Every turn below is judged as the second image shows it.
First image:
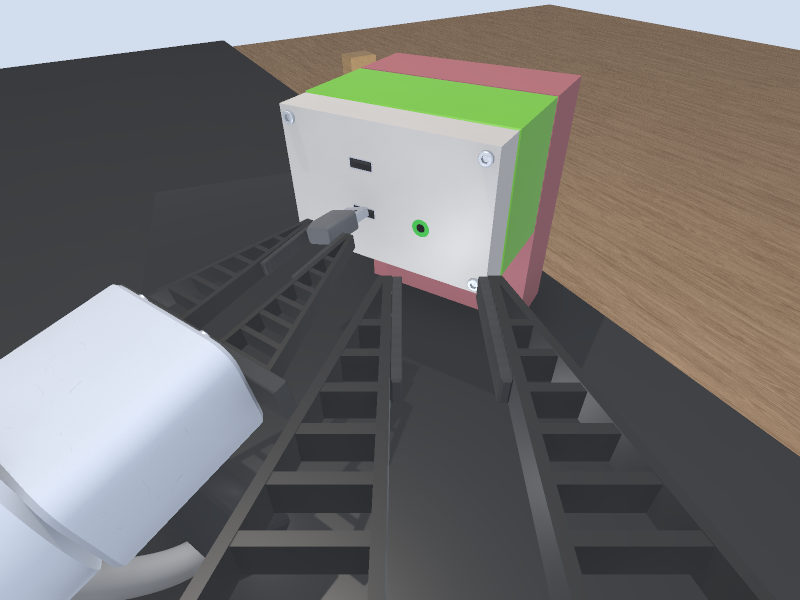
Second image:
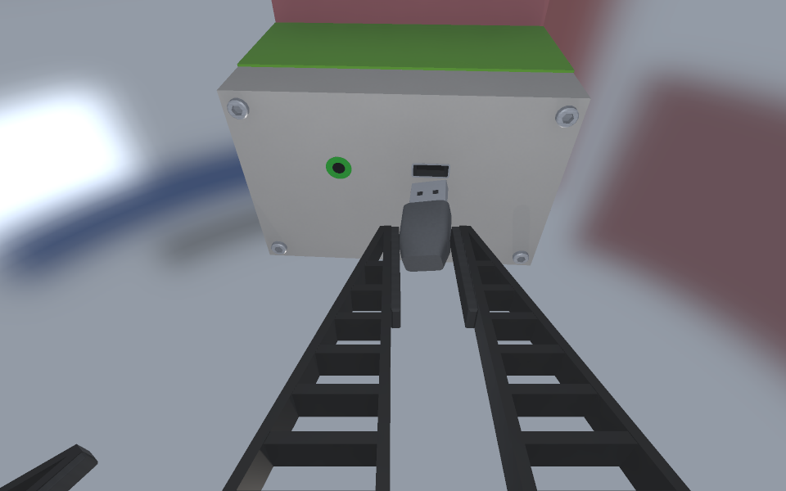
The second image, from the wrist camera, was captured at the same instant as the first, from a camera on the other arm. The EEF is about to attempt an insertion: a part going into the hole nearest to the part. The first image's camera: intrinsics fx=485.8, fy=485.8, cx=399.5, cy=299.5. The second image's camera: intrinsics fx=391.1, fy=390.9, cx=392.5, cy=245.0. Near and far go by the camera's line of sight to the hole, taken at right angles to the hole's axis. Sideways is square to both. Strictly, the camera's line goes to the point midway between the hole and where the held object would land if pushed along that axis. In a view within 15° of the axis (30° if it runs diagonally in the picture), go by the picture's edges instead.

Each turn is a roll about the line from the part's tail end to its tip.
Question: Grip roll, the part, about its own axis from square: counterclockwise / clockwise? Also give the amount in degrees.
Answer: counterclockwise, 15 degrees
